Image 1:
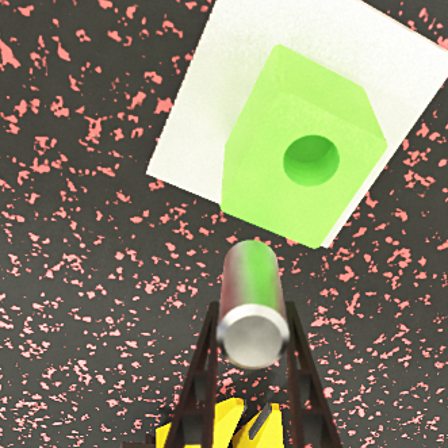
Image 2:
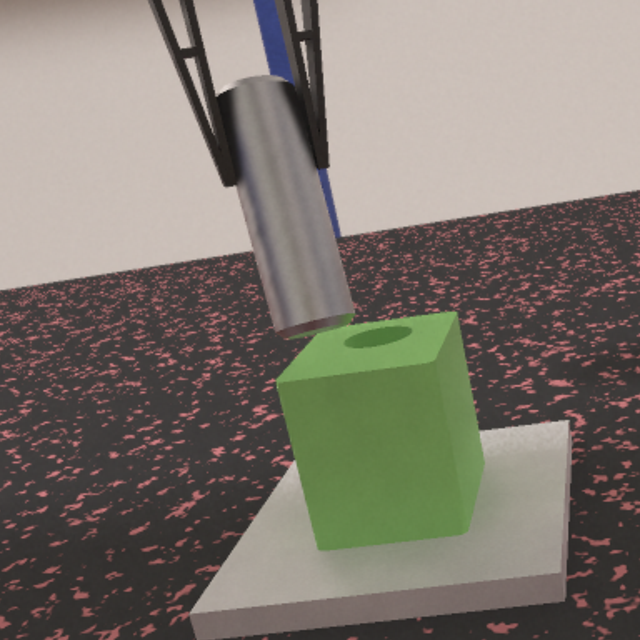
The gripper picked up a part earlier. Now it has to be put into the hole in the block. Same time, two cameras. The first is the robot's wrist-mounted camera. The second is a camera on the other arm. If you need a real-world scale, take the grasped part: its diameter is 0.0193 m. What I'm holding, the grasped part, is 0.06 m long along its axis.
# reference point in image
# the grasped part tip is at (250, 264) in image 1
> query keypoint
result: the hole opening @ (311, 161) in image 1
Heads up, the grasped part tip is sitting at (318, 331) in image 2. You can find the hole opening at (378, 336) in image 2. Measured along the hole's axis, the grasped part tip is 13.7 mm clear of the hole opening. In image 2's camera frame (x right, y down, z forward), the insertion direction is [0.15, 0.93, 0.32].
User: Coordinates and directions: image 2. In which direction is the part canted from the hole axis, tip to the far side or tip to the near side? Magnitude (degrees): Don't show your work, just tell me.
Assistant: near side, 17 degrees
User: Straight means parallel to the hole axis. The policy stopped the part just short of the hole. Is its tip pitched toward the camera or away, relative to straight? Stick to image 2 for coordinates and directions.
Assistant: Its tip is pitched toward the camera.
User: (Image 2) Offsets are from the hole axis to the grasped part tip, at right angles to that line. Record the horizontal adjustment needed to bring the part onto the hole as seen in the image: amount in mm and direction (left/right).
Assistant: 15 mm right
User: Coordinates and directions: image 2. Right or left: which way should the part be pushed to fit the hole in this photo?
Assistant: It should be pushed to the right.
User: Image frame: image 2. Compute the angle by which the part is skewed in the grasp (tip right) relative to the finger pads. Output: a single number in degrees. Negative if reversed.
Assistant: -1
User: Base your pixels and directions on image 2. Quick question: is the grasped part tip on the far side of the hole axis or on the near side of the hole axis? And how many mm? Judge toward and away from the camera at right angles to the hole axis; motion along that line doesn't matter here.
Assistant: near side, 37 mm
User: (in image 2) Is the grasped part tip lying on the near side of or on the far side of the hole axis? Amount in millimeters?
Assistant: near side, 37 mm
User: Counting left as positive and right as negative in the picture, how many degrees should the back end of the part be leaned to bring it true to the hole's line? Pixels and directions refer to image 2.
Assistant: -2°
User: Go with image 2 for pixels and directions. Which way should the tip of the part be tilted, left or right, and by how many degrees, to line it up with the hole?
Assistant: Left, 2 degrees
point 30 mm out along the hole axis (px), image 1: (319, 208)
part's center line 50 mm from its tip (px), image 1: (252, 325)
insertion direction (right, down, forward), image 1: [-0.02, -0.64, 0.77]
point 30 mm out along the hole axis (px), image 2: (355, 231)
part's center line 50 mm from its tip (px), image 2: (263, 126)
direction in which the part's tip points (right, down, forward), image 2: [0.25, 0.97, 0.04]
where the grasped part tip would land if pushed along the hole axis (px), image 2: (330, 384)
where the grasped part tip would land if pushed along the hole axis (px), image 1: (250, 241)
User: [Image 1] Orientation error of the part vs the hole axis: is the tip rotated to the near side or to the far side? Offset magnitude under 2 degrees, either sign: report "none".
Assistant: far side
